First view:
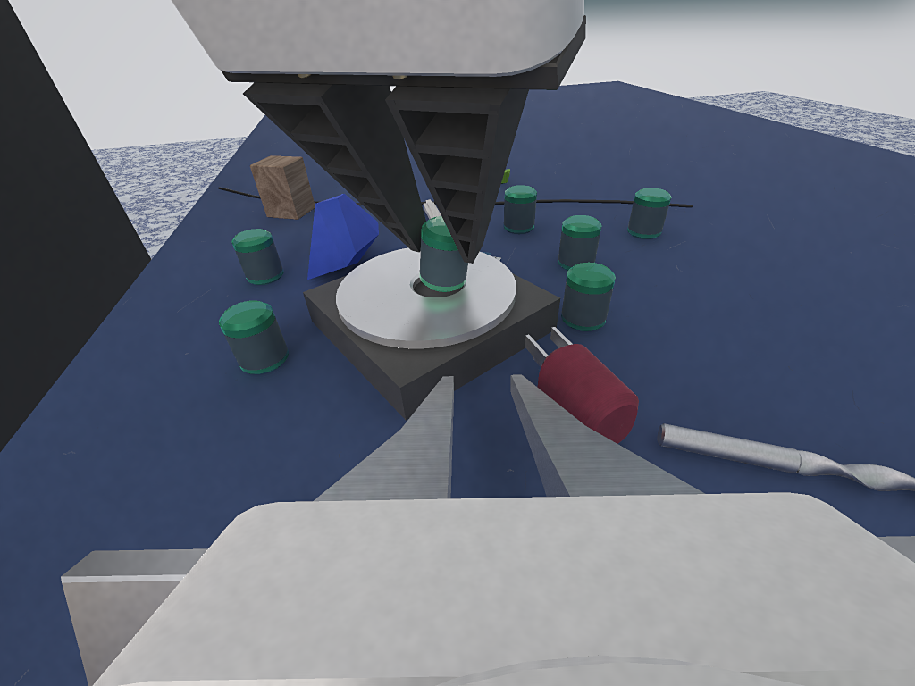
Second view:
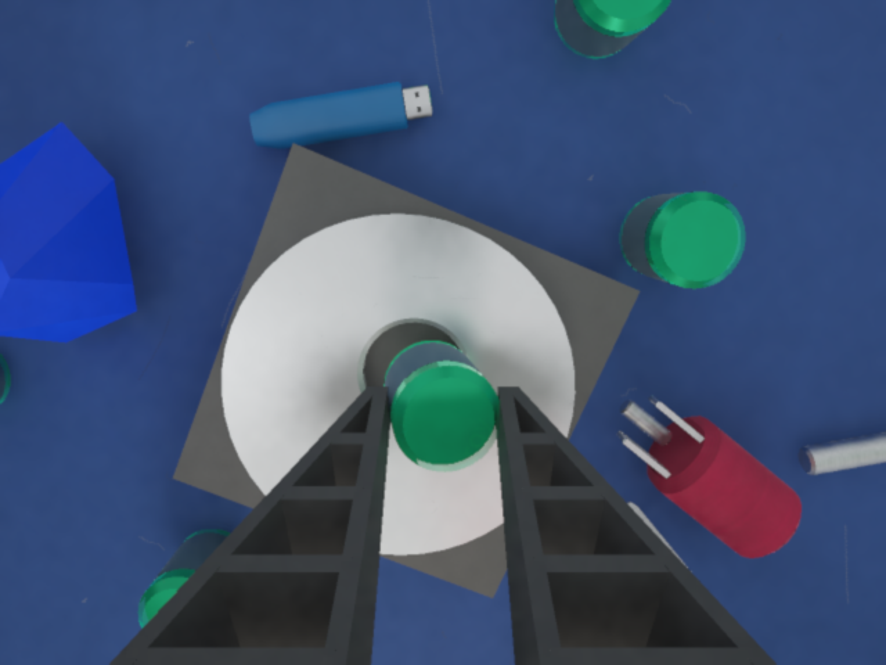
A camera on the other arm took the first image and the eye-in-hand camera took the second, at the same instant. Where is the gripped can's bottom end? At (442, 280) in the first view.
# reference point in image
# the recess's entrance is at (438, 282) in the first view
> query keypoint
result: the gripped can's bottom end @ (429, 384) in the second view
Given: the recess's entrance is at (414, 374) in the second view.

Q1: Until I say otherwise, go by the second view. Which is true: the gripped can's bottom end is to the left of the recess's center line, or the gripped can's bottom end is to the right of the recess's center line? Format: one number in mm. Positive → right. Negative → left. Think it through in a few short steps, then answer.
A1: Leading end at (429, 384), recess at (414, 374)
Gap along the axis ≈ 2.8 mm
Pushed straight in, it lands at (429, 381)
Its miss has a component of 15.9 px right
Scale that way ≈ 4.02 px/mm
Offset = 15.9 / 4.02 = 4.0 mm
So: +4.0
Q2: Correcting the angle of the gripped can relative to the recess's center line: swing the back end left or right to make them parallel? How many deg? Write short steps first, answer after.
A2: Leading end at (429, 384)
20 mm back along its center line: (442, 408)
If it were straight, that would be at (427, 409)
The difference has a component of 14.0 px right
At about 4.67 px/mm, that's 14.0 / 4.67 = 3.0 mm
Its back end leans asin(3.0 / 20) = 9° that way, so its leading end points left
So: Left, 9°
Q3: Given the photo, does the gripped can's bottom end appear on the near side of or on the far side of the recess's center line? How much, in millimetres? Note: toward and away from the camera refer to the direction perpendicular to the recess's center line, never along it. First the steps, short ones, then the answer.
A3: The second view: leading end at (429, 384), recess at (414, 374)
The first view: leading end at (442, 280), recess at (438, 282)
Let g be the gap along the axis, d the offset away from the second view's camera, and s the offset to the right in the second view
s ≈ 4.0 mm
In the second view it looks 1.9 mm out along the axis: 0.26 g + 0.96 d - 0.05 s = 1.9
In the first view it looks 0.6 mm out along the axis: 0.86 g - 0.4 d - 0.31 s = 0.6
Solving: g = 2.8 mm, d = 1.4 mm
So: Far side, 1.4 mm
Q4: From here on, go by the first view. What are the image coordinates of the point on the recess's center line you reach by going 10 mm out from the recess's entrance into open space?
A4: (436, 264)
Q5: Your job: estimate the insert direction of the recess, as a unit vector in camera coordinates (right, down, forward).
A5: [0.04, 0.78, 0.63]
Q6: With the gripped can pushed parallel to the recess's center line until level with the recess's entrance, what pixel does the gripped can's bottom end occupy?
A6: (443, 285)
